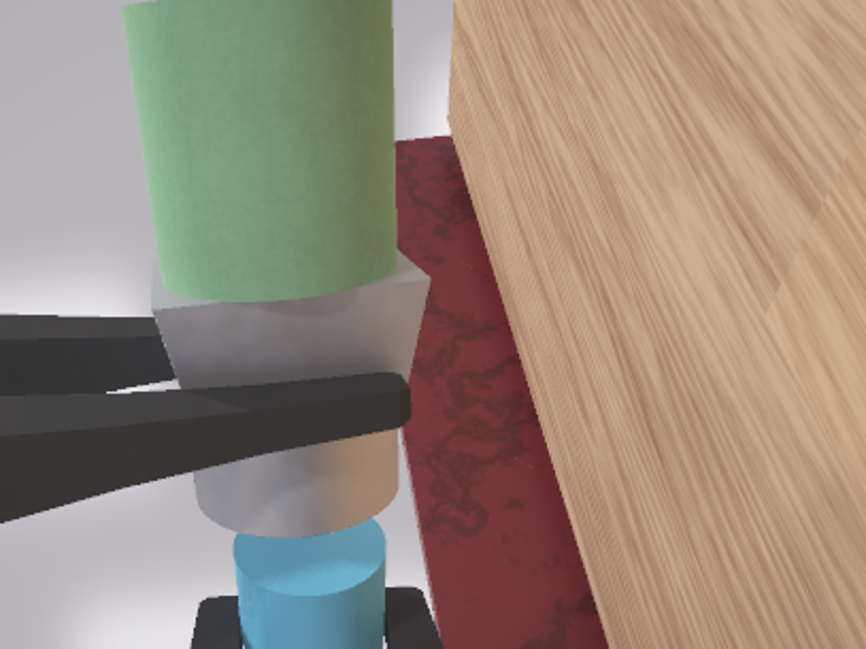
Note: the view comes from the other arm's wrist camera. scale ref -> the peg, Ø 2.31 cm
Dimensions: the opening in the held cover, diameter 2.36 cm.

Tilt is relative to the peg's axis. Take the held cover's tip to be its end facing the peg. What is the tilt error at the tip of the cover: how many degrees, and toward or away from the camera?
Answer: 8° toward the camera
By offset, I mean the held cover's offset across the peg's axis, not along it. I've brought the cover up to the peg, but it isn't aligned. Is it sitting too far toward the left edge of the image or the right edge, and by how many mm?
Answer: The left edge, 1.4 mm
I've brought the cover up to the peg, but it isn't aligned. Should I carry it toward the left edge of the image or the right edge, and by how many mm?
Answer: The right edge, 1.4 mm
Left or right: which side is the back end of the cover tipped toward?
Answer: Left
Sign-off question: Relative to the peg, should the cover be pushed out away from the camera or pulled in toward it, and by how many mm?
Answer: Out away from the camera, 1.5 mm
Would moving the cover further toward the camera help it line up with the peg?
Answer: No
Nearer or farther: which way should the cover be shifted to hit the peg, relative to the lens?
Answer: Farther
